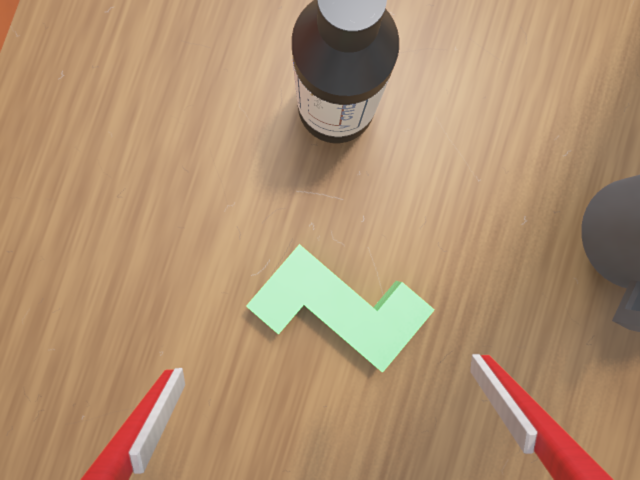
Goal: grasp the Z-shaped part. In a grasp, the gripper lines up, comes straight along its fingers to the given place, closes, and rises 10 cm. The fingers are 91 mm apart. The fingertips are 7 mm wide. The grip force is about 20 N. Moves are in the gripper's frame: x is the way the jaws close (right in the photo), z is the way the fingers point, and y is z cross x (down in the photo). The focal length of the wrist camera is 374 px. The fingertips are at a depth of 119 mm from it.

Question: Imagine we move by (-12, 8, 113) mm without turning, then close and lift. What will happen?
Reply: The fingers miss it, and close on air.

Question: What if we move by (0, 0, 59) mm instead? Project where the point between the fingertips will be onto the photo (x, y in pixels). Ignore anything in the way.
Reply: (322, 291)

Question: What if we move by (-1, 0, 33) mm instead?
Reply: (321, 317)

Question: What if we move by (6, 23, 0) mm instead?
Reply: (349, 427)

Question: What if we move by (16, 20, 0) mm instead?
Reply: (379, 419)

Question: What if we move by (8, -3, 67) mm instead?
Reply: (338, 278)

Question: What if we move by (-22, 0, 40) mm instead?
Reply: (271, 311)

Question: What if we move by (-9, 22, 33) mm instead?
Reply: (305, 366)
